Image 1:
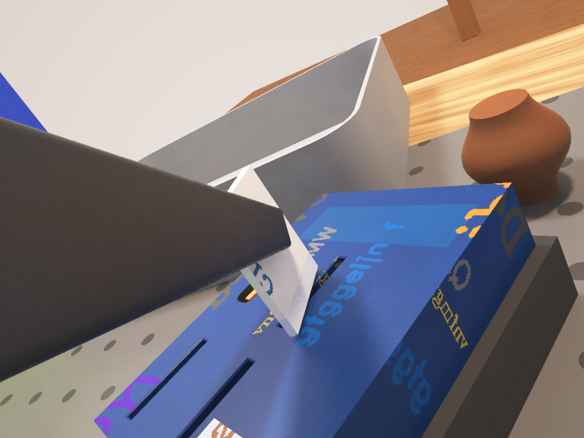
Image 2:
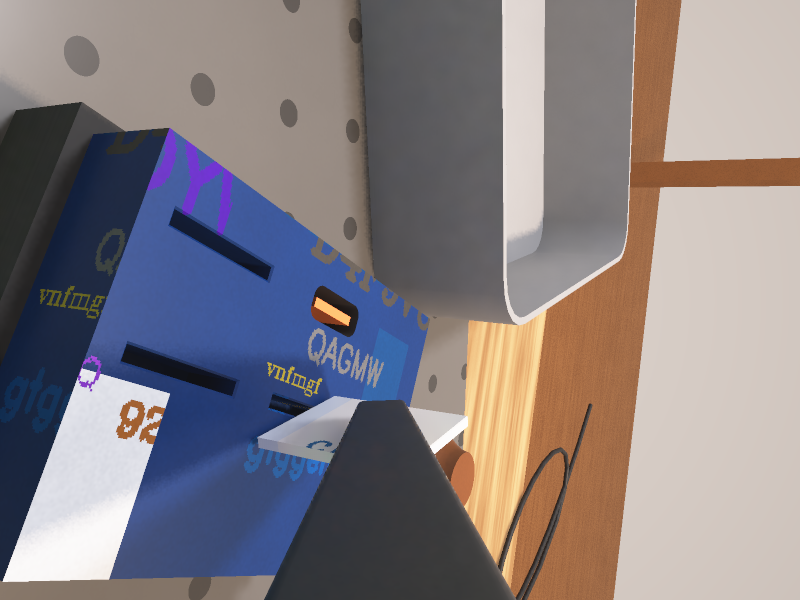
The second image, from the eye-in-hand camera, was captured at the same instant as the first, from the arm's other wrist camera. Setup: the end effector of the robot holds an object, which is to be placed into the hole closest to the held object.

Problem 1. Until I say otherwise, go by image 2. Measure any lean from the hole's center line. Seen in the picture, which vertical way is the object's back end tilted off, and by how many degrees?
Up, 2°

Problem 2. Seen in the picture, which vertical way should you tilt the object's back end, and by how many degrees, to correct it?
Down, 2°

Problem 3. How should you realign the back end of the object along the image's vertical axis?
Tilt it down

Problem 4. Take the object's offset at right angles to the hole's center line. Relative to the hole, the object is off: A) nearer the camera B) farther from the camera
A

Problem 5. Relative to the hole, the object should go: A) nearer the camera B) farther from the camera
B

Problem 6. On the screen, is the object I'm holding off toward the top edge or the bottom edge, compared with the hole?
bottom

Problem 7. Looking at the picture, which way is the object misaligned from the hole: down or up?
Down

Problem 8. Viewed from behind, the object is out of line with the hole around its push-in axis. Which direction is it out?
Counterclockwise

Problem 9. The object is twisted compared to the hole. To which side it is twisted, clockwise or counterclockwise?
Counterclockwise
